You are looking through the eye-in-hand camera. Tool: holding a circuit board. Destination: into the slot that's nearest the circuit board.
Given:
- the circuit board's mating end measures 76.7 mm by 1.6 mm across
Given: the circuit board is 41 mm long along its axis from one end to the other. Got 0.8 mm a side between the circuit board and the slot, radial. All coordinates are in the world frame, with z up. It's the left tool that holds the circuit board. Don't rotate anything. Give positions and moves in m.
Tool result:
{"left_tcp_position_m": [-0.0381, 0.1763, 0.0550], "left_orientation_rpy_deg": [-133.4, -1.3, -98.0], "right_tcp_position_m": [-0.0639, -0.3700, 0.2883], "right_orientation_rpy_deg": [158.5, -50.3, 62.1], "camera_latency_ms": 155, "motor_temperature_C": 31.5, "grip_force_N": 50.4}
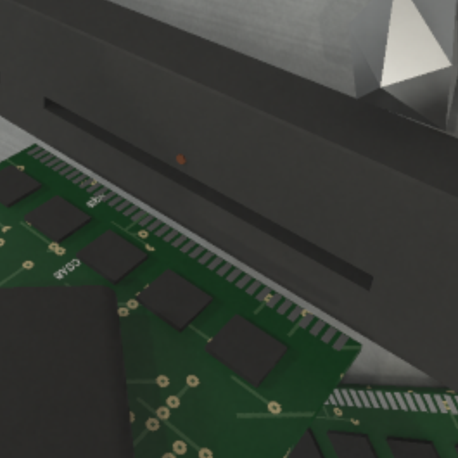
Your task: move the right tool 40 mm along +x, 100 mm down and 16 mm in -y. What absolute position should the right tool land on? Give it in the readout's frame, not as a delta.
[-0.0239, -0.3860, 0.1883]

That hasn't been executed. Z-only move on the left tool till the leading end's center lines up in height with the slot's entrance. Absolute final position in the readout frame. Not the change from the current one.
[-0.0381, 0.1763, 0.0488]

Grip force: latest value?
50.4 N
